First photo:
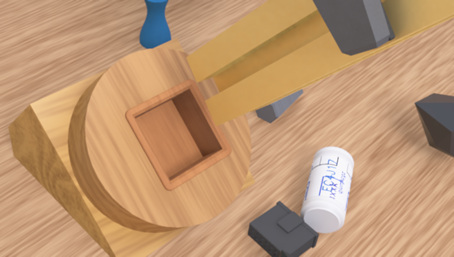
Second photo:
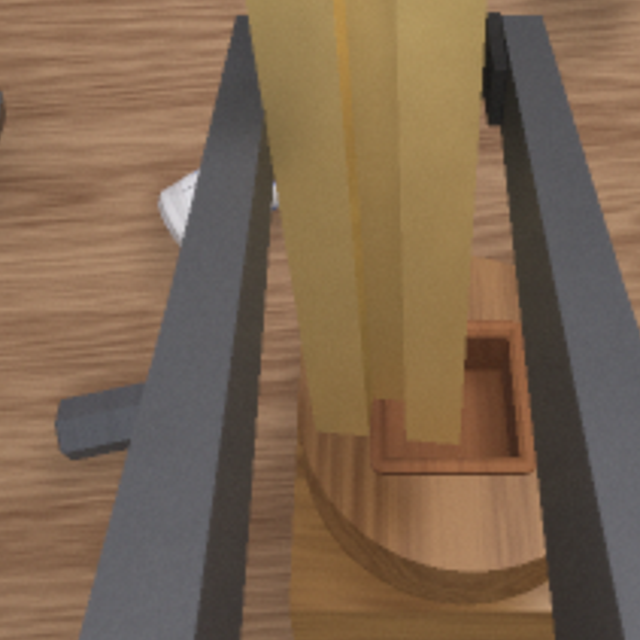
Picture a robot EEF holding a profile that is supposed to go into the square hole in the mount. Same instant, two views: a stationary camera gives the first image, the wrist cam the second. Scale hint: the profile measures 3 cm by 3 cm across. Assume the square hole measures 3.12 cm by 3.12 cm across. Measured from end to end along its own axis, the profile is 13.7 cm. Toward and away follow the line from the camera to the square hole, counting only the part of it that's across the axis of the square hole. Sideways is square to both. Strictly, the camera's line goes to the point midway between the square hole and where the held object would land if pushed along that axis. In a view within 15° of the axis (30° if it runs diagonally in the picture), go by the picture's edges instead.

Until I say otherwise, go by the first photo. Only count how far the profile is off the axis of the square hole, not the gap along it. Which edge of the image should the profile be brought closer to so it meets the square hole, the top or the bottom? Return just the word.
bottom
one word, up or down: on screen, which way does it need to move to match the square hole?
down
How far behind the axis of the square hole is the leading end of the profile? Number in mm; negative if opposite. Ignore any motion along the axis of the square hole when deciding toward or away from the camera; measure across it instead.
14.3
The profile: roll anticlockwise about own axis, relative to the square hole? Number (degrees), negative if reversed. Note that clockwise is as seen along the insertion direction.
-6
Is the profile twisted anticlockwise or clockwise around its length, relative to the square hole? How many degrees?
6° clockwise
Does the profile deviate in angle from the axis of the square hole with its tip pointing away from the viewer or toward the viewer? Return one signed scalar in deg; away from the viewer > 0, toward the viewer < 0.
-2
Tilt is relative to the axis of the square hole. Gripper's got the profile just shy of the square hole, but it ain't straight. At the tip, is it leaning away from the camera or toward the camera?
Toward
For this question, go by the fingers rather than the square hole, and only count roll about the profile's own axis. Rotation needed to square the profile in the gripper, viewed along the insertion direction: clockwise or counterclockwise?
Counterclockwise
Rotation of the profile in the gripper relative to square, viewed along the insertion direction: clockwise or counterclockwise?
Clockwise
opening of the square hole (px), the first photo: (181, 132)
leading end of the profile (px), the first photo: (228, 81)
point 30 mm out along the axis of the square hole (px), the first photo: (215, 115)
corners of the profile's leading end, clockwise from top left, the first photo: (186, 57), (241, 39), (269, 104), (215, 126)
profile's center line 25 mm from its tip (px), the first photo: (264, 61)
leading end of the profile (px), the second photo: (393, 370)
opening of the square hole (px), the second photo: (450, 392)
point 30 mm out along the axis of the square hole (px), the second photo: (457, 330)
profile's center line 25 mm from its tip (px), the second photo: (391, 312)
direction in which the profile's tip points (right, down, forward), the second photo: [0.04, 0.68, 0.73]
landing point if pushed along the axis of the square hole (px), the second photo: (391, 429)
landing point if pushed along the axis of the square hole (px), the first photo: (195, 100)
